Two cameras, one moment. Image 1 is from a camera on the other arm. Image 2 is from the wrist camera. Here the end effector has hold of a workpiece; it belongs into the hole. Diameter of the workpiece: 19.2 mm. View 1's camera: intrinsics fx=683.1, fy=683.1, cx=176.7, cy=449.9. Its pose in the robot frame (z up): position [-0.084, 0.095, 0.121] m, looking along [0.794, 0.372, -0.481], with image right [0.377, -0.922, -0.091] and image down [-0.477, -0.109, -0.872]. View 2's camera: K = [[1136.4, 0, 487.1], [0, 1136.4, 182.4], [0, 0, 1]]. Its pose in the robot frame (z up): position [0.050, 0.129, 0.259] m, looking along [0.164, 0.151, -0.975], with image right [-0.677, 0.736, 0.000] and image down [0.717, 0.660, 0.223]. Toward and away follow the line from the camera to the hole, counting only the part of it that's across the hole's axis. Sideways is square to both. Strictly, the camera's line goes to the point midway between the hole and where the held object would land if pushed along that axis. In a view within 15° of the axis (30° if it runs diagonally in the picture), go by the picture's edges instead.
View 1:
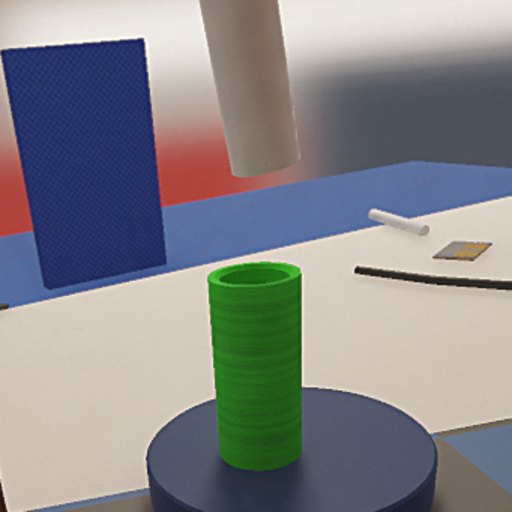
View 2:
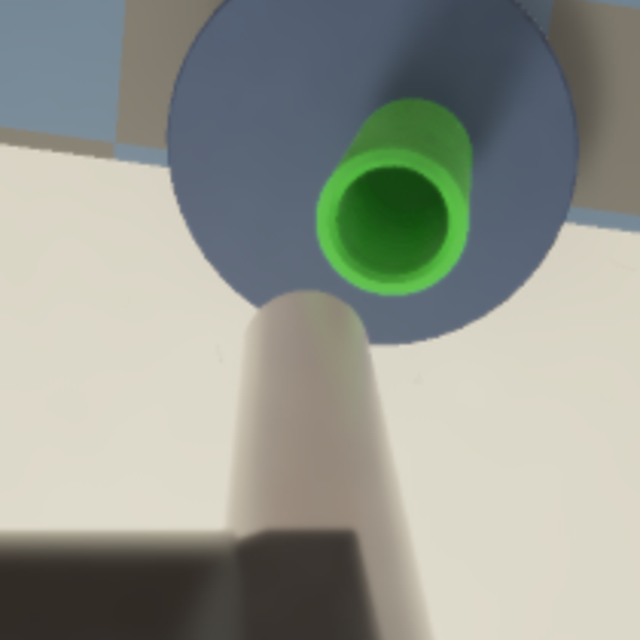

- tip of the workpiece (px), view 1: (266, 165)
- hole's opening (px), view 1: (253, 273)
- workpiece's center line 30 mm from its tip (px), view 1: (245, 44)
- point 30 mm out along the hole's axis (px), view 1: (249, 157)
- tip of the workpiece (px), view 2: (305, 351)
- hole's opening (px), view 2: (392, 222)
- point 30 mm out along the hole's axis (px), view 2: (375, 275)
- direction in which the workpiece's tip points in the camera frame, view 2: [-0.17, -0.19, 0.97]
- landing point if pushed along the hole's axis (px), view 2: (328, 297)
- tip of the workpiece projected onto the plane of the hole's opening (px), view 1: (268, 257)

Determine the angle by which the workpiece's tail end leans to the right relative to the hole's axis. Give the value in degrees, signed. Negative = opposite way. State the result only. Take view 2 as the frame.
9

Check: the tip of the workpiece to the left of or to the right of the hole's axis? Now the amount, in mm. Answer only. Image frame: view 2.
left, 5.7 mm

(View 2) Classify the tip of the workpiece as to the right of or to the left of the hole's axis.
left

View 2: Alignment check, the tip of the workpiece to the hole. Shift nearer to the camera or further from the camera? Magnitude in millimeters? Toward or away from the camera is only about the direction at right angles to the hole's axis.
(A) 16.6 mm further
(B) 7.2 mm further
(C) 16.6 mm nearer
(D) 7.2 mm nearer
C

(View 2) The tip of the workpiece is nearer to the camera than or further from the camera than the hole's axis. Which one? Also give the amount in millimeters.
further, 16.6 mm

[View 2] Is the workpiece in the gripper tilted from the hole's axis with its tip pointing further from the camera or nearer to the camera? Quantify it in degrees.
further, 5 deg
